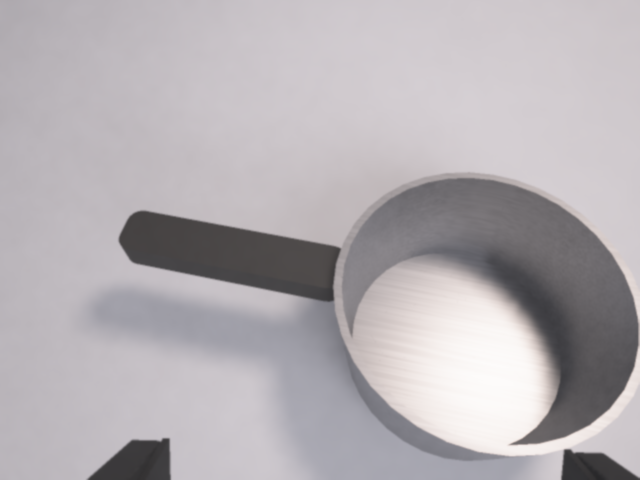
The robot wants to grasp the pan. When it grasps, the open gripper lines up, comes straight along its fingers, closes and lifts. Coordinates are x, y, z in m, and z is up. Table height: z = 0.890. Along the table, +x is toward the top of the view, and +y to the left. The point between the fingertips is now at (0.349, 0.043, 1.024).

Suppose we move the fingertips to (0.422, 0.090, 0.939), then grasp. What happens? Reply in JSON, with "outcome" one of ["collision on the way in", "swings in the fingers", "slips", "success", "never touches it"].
{"outcome": "collision on the way in"}
